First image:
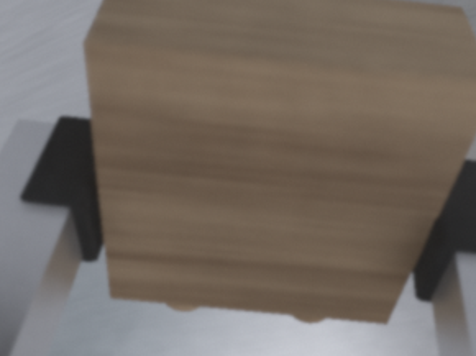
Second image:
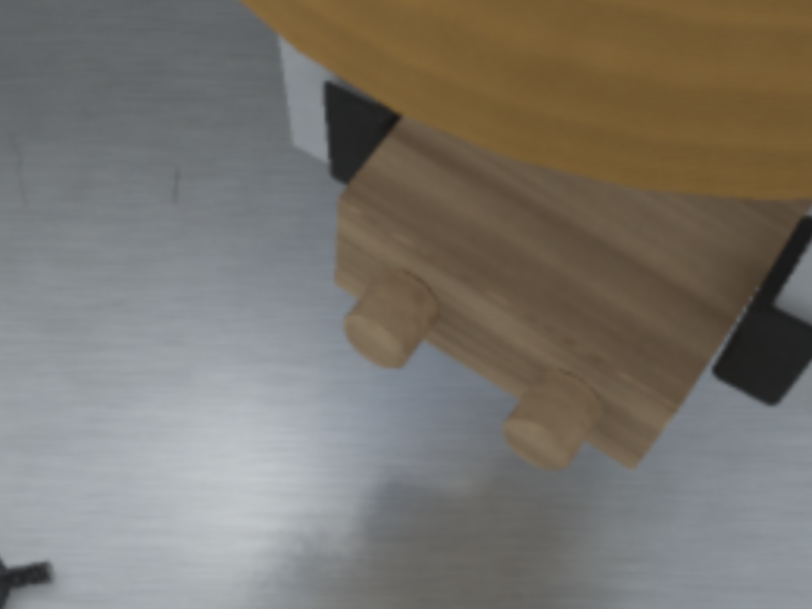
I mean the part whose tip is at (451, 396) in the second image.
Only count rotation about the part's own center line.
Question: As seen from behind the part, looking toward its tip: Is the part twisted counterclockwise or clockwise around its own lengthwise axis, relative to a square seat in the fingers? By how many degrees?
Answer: Counterclockwise, 3 degrees
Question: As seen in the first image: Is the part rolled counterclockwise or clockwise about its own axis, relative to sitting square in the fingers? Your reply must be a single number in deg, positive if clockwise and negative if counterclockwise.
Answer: -3
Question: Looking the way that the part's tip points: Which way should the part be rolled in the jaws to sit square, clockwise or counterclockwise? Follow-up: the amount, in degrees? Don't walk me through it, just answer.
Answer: Clockwise, 3 degrees
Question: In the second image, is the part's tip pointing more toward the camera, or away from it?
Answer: Toward
